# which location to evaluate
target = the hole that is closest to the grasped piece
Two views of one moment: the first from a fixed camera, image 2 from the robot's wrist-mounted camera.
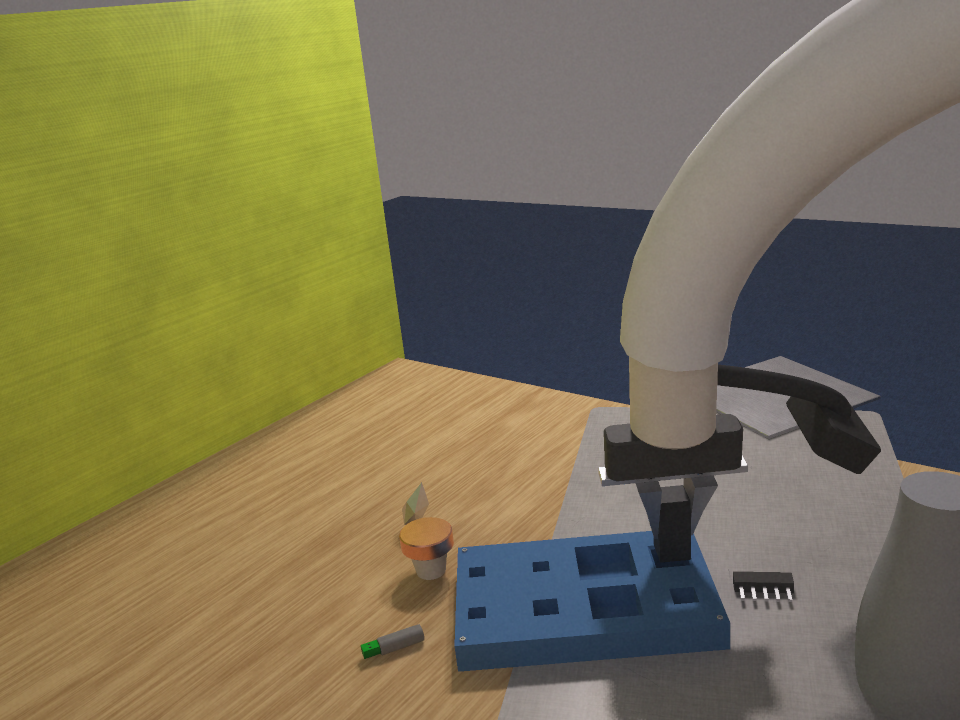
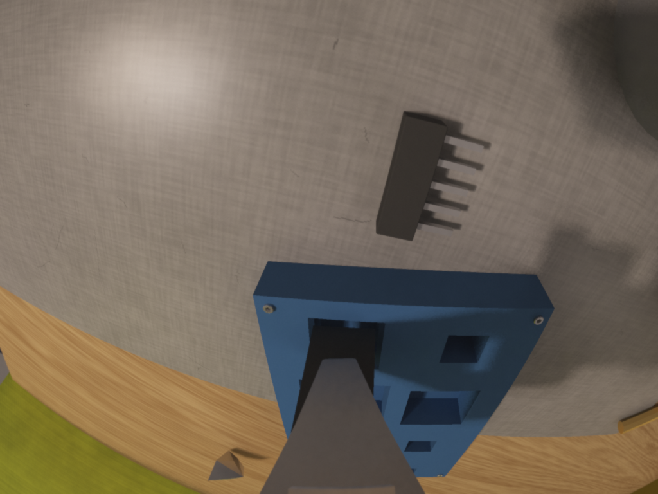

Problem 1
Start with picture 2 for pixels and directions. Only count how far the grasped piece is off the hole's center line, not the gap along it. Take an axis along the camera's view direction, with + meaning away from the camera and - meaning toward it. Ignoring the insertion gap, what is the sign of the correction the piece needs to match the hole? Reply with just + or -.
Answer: +
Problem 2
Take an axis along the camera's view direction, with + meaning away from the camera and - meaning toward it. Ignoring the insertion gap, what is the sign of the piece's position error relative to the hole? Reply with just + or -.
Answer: -
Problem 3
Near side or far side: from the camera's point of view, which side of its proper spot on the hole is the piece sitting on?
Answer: Near side
